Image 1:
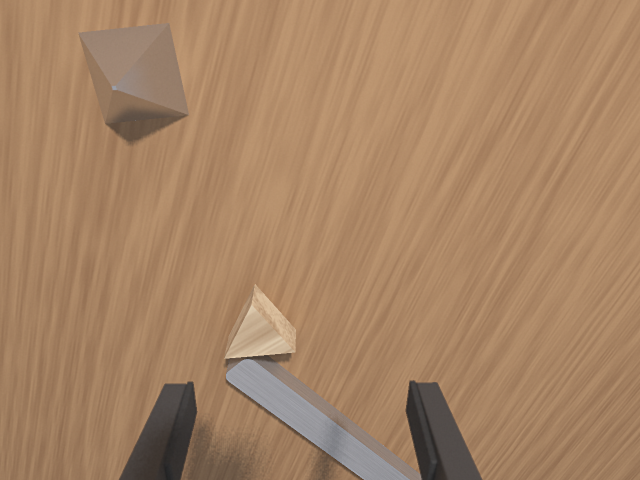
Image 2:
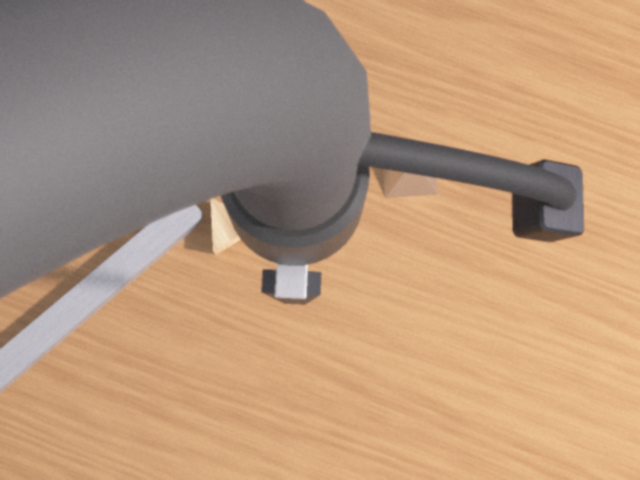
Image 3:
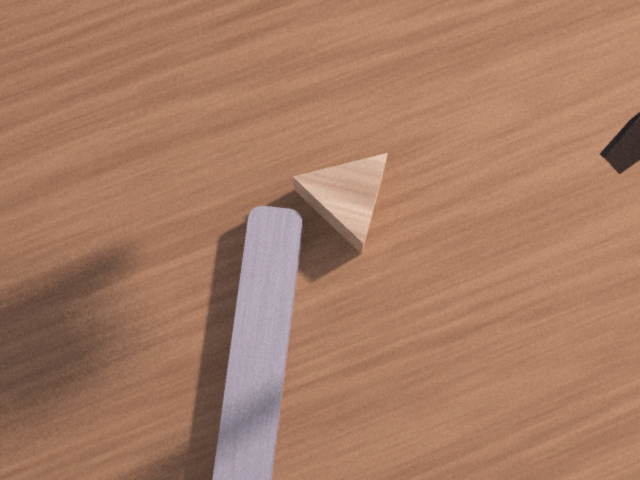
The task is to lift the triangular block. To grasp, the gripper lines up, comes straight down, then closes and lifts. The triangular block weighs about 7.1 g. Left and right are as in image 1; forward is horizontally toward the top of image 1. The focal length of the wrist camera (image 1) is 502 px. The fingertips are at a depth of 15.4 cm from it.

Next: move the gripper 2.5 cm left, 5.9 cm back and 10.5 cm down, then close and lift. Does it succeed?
Yes
